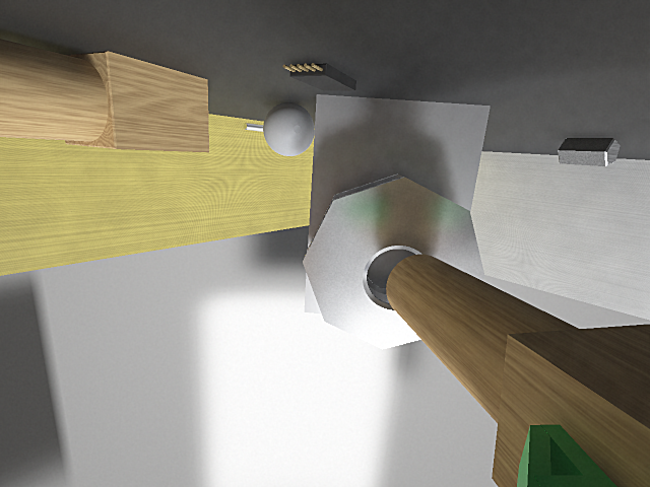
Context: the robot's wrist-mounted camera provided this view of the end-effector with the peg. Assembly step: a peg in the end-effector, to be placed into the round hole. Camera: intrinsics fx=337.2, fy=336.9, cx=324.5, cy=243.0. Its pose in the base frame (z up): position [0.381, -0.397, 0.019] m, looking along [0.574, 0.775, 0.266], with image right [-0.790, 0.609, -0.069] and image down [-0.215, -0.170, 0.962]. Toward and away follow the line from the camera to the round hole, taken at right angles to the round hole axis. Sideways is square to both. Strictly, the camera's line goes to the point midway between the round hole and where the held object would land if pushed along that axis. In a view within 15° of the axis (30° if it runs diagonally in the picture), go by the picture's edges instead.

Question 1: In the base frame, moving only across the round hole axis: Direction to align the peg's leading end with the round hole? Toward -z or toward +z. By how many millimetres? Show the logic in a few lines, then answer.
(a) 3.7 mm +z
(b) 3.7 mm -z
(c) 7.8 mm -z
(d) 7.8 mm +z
Move to the right ≈ -6.7 mm, along [-0.71, 0.48, -0.52]
Move further from the camera ≈ 0.2 mm, along [-0.43, 0.29, 0.86]
z: -6.7 × -0.52 + 0.2 × 0.86 = 3.7 mm
Answer: a
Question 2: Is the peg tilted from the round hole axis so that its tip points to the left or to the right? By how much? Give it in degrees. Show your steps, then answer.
Tip at (418,286)
50 mm back along its center line: (495,344)
If it were straight, that would be at (457,358)
The difference has a component of 40.4 px to the right
At about 3.85 px/mm, that's 40.4 / 3.85 = 10.5 mm
Its rear end leans asin(10.5 / 50) = 12° that way, so its tip points to the left
Answer: Left, 12°
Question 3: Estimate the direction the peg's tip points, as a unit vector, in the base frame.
[0.71, 0.70, 0.09]
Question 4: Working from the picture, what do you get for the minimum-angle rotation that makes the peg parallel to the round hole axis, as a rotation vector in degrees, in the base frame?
[-4, 3, 11]
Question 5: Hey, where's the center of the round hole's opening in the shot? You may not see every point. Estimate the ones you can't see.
(397,278)
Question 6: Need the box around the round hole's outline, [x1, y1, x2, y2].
[366, 249, 428, 306]
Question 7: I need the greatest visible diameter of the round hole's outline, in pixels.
61 px
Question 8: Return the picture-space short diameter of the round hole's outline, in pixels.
56 px
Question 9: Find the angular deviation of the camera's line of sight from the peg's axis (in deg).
30°
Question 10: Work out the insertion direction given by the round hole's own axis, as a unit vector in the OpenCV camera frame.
[0.05, -0.26, 0.96]
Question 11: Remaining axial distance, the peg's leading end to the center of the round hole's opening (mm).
16.8 mm
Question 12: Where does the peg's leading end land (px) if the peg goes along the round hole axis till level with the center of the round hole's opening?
(410,272)
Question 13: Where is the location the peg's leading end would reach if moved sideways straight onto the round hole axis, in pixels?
(403,293)
